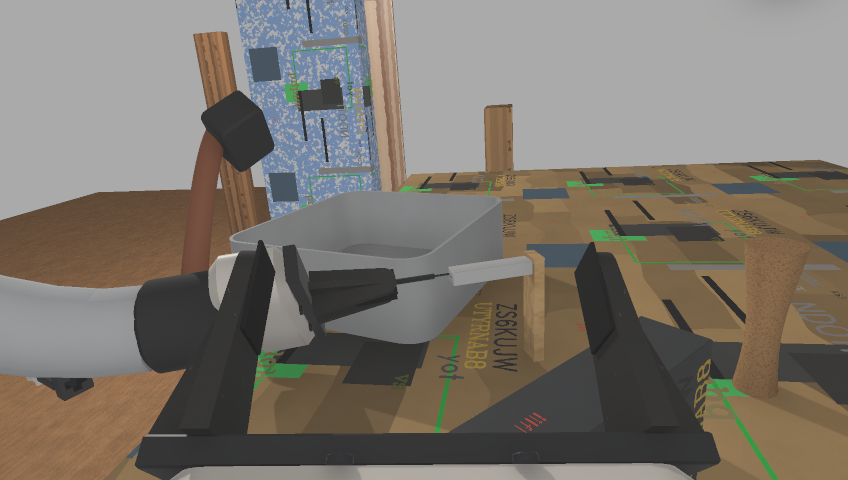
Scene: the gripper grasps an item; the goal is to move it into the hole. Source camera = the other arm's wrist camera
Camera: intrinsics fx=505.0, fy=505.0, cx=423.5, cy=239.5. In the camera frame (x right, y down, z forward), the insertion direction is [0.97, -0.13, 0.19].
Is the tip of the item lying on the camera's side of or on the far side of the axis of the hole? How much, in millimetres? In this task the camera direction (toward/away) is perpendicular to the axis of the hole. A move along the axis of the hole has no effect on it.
Can't tell exactly from this view: probably between 5 mm to the camera's side and 6 mm to the far side. I'd look again from closer, or from another side.
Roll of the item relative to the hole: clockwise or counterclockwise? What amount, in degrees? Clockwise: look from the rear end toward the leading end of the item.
Can't tell exactly from this view: somewhere between 26 deg clockwise and 37 deg counterclockwise. I'd look again from closer, or from another side.
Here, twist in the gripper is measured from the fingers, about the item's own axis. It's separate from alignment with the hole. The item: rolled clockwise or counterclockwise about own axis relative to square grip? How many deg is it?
Hard to tell from this view: somewhere between 53 deg clockwise and 10 deg counterclockwise. A closer look or another angle would help.
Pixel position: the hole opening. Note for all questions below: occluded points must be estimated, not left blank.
(450, 276)
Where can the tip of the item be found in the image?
(448, 274)
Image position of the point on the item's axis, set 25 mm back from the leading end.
(406, 280)
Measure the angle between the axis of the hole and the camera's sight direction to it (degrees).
77 deg
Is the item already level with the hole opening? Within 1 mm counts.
yes
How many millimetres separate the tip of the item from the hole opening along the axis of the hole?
0 mm
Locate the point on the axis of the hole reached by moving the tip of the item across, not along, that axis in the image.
(450, 276)
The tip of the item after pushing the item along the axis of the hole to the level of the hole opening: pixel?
(448, 274)
